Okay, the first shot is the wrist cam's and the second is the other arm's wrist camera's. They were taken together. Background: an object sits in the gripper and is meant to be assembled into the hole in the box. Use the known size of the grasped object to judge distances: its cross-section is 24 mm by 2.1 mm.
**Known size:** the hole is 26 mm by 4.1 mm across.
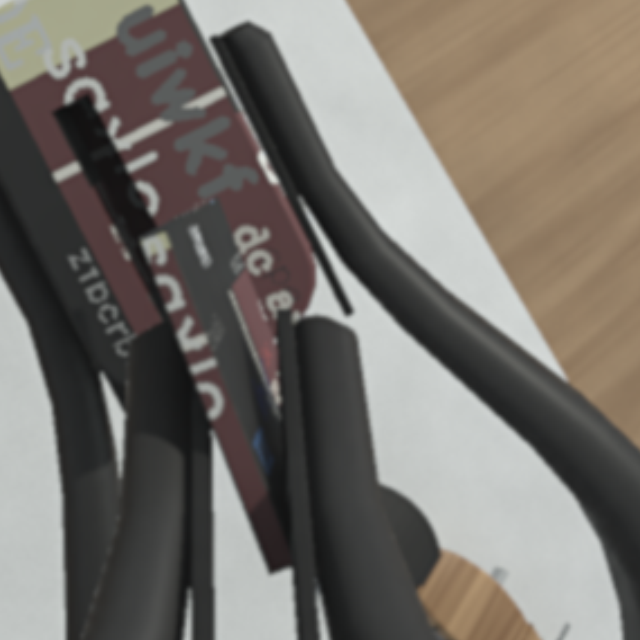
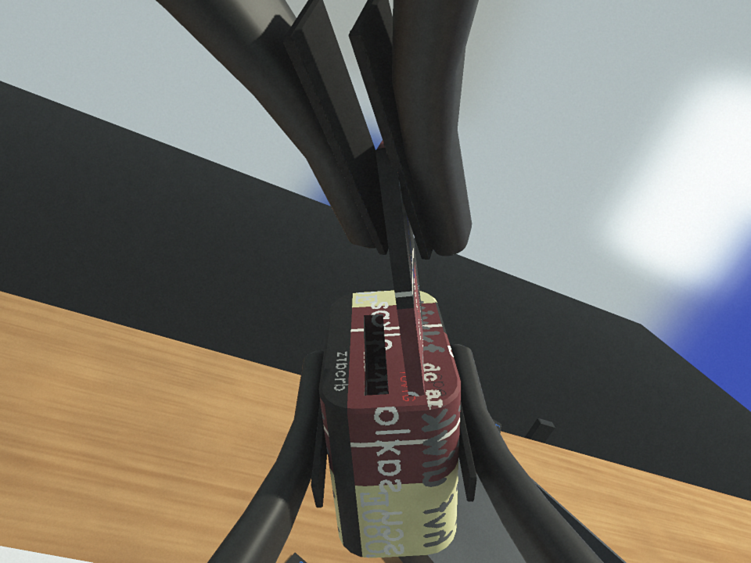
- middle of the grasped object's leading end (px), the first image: [255, 323]
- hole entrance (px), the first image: [131, 221]
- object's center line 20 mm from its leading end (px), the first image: [234, 366]
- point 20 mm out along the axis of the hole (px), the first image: [114, 248]
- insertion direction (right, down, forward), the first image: [0.00, -0.03, 1.00]
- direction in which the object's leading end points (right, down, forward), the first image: [0.10, -0.01, 0.99]
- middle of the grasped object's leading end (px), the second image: [416, 349]
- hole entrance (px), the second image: [374, 349]
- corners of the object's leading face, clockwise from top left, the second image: [410, 314], [422, 313], [424, 396], [408, 397]
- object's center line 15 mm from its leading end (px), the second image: [405, 259]
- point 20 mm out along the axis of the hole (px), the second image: [368, 251]
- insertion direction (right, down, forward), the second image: [0.05, 0.90, 0.44]
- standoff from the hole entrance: 8.4 mm
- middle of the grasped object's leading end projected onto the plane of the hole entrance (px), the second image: [417, 391]
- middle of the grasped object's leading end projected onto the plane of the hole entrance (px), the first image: [253, 307]
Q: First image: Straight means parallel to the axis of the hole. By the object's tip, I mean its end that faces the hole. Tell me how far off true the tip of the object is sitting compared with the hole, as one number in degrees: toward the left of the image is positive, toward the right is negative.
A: -6.0°
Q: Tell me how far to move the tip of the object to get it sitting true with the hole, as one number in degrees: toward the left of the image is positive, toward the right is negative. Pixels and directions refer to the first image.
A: 6.0°
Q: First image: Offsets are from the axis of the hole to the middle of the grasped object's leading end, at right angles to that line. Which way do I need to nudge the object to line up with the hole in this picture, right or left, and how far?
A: Left, 11.9 mm
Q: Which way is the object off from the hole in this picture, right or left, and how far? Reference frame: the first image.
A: Right, 11.9 mm
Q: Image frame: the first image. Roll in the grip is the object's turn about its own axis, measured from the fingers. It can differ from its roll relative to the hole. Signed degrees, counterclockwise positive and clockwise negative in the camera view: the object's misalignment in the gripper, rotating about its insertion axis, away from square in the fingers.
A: 19.1°
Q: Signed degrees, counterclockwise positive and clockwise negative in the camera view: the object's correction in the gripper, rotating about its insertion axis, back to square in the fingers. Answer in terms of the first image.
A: -19.1°
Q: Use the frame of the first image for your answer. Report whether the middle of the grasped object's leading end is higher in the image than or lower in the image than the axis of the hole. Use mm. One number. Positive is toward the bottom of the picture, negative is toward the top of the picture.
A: 8.3
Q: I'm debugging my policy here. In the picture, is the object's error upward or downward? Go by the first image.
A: Downward
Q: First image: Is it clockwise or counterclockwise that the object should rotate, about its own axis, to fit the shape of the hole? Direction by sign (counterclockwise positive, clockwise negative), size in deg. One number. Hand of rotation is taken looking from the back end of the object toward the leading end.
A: 5.5
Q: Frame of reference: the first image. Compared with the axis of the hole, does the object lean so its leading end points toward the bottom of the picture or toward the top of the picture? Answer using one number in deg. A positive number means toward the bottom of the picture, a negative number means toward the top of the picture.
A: 1.3
